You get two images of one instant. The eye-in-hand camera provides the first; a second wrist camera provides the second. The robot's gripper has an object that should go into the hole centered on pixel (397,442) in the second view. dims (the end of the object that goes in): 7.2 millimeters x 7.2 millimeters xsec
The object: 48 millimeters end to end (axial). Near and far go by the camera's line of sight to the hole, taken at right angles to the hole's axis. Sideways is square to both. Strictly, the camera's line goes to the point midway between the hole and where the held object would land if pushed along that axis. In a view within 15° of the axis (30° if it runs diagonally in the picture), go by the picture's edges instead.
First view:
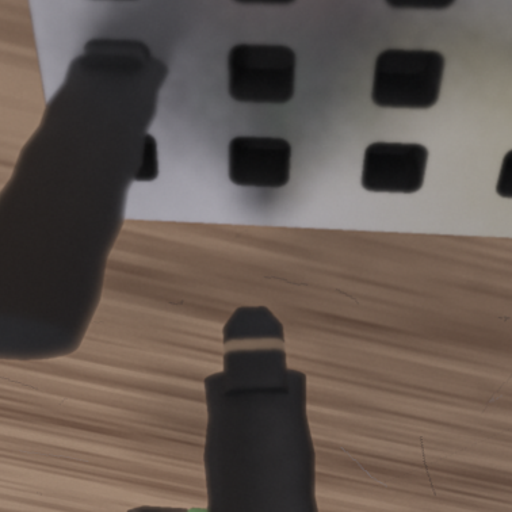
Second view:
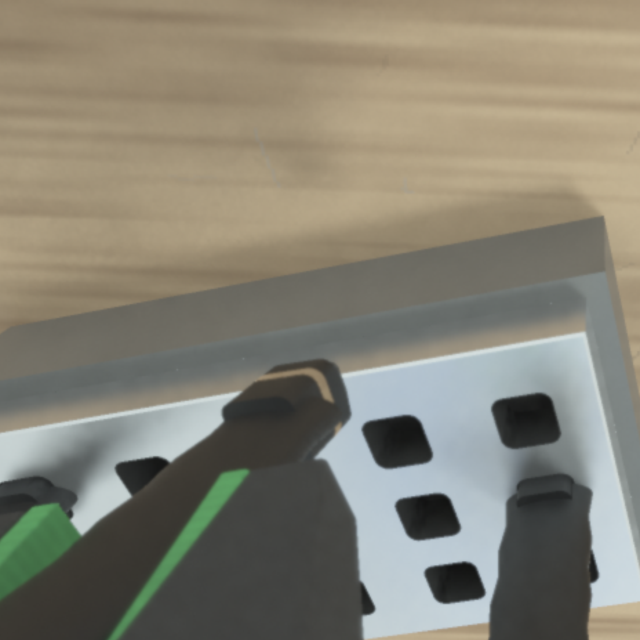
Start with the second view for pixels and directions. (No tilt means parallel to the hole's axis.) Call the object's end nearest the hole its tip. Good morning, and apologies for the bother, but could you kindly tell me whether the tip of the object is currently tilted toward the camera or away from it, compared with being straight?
Away
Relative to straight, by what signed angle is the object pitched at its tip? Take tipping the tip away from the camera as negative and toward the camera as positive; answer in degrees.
-2°
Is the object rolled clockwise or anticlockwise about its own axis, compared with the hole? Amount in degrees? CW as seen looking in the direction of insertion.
Anticlockwise, 1°
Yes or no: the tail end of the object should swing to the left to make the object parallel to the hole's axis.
No
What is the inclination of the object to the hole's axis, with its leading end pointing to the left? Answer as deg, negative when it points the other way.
-9
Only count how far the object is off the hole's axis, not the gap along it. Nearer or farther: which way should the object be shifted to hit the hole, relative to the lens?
Farther
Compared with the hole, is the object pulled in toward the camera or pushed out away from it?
Pulled in
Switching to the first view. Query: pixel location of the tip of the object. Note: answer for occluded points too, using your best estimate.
(251, 316)
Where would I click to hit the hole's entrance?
(259, 162)
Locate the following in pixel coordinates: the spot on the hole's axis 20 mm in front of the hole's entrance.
(250, 278)
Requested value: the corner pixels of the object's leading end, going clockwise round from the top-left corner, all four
(235, 307), (268, 306), (267, 324), (235, 325)
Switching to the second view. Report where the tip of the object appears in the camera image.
(325, 381)
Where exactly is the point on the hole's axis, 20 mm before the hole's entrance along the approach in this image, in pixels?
(353, 557)
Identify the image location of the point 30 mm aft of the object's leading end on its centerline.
(122, 569)
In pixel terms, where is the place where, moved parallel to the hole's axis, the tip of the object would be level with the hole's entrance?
(354, 332)
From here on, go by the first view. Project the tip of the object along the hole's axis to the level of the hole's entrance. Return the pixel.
(256, 255)
